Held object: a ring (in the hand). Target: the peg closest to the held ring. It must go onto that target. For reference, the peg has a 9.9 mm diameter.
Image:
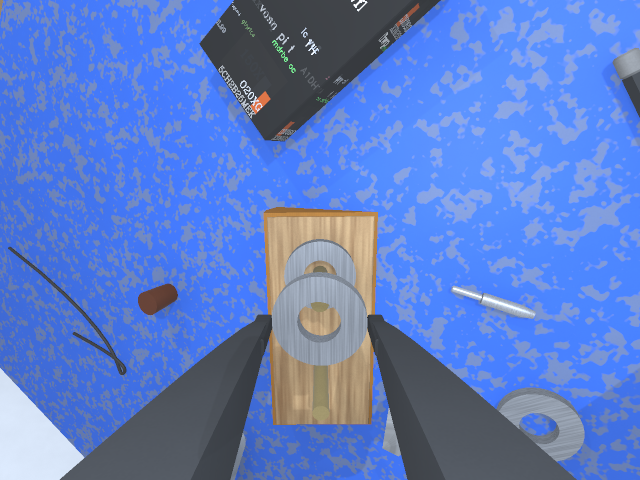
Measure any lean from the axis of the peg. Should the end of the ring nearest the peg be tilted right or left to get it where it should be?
left
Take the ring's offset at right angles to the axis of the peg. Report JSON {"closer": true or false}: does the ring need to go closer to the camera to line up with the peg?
{"closer": true}
